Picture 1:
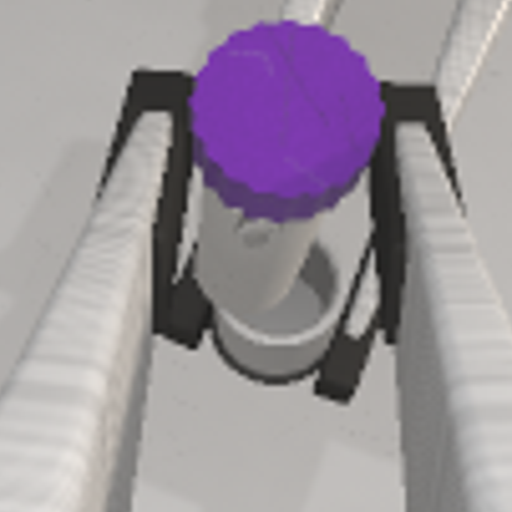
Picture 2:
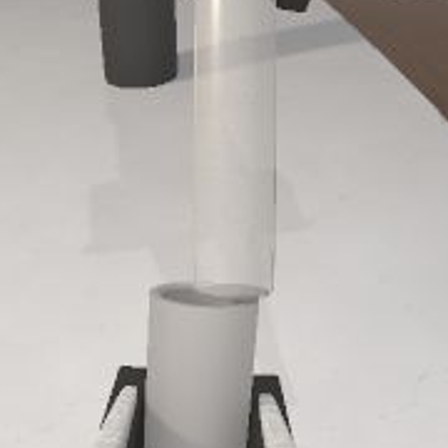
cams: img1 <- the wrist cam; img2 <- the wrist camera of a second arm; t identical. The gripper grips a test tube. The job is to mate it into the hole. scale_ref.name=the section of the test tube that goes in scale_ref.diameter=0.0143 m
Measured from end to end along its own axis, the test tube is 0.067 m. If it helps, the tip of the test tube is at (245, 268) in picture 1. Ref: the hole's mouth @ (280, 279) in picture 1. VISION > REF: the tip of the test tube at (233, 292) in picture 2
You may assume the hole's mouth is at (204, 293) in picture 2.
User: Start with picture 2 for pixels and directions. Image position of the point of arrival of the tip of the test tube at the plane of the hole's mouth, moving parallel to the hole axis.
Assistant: (233, 295)

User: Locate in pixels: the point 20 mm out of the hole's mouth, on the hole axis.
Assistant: (211, 182)

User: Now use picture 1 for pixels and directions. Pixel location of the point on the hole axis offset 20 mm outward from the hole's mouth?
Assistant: (283, 246)

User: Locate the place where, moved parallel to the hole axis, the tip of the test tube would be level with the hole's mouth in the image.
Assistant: (245, 269)

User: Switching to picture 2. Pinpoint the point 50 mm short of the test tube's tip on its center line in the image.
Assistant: (235, 11)

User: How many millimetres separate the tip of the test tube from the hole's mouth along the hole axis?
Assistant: 0.6 mm

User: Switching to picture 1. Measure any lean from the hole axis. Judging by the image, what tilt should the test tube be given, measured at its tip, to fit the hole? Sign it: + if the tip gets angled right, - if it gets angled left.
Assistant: 4°

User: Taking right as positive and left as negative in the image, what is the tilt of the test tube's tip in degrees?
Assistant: -4°

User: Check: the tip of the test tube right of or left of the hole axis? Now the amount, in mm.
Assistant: left, 5.0 mm

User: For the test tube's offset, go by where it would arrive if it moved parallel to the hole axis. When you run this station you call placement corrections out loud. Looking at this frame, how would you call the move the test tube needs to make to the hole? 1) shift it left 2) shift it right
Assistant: 2

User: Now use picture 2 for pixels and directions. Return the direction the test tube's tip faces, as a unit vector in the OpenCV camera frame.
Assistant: [-0.01, 0.99, 0.11]

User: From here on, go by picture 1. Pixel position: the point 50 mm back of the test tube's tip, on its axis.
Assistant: (273, 162)

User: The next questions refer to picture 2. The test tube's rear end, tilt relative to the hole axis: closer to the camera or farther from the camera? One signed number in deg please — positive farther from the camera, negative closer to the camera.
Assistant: -1
